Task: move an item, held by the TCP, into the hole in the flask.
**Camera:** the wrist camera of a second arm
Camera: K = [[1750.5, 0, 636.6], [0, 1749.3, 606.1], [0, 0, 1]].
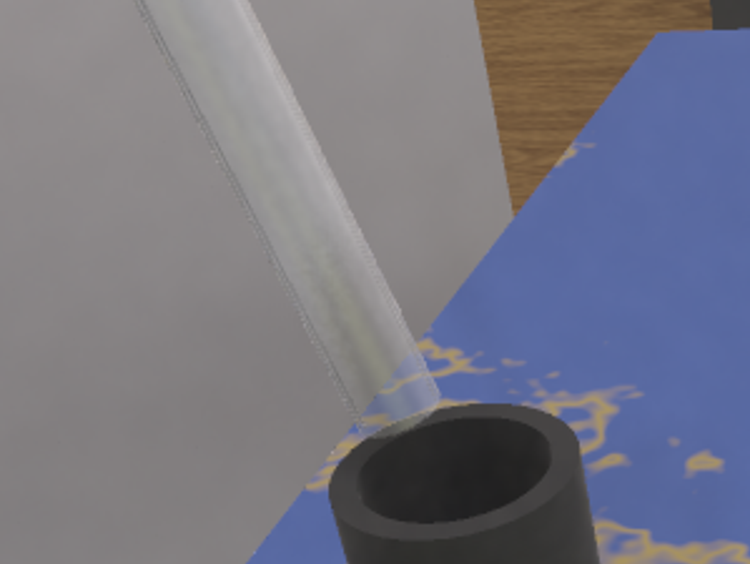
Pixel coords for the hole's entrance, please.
(454, 467)

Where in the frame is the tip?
(400, 412)

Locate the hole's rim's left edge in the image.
(356, 489)

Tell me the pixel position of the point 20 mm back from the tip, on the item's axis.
(255, 126)

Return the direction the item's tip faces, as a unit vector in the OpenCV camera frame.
[0.35, 0.77, 0.54]

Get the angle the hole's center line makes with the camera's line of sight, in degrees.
59.8°

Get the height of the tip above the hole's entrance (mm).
2.7 mm

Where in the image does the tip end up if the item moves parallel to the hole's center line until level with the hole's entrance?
(408, 448)

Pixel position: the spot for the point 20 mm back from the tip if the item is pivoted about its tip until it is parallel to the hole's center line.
(327, 111)

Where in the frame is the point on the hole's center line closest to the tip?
(445, 430)

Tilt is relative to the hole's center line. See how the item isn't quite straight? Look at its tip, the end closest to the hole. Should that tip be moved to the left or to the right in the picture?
Left

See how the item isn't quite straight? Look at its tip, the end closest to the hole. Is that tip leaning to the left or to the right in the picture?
Right

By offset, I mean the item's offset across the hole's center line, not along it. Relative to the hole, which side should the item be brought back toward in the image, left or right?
Right

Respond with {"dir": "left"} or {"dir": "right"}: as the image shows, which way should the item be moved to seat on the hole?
{"dir": "right"}

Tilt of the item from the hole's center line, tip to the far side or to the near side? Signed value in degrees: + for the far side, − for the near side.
-3.9

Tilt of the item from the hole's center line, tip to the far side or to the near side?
near side

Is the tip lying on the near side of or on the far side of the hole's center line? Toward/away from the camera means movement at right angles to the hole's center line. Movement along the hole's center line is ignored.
far side

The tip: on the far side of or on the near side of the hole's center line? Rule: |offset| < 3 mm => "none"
far side
